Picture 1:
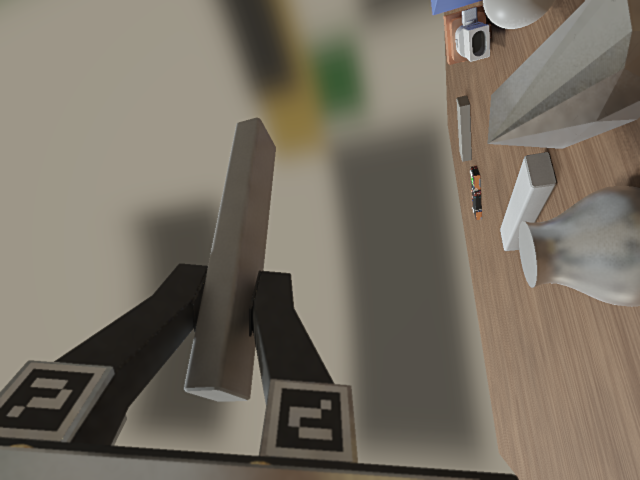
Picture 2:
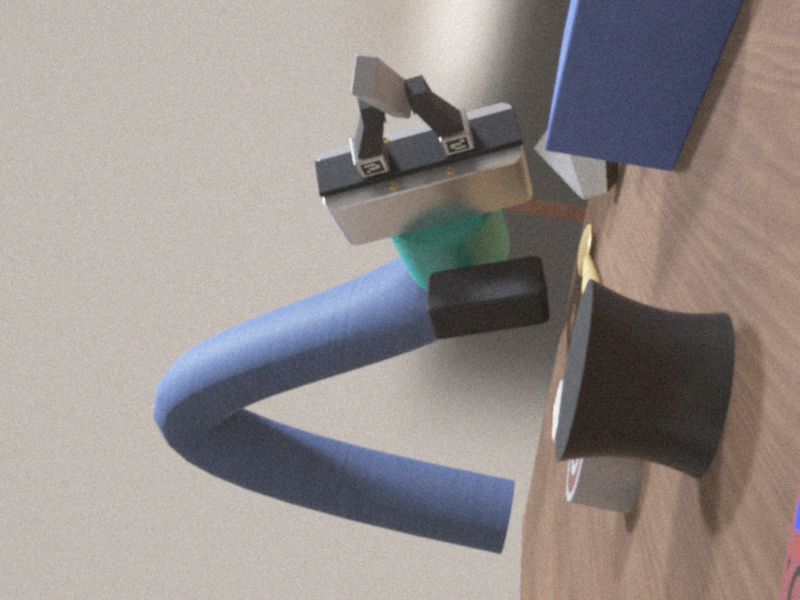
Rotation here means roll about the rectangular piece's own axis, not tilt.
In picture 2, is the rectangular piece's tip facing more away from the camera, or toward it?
toward
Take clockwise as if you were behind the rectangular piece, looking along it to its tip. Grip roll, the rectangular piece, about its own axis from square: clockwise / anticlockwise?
anticlockwise
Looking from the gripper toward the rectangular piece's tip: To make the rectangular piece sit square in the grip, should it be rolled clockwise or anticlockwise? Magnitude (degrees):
22.6° clockwise
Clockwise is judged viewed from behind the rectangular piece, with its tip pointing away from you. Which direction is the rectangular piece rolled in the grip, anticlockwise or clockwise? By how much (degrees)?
22.6° anticlockwise
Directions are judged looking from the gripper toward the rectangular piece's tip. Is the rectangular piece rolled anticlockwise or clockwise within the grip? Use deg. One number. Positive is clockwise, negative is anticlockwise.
-22.6
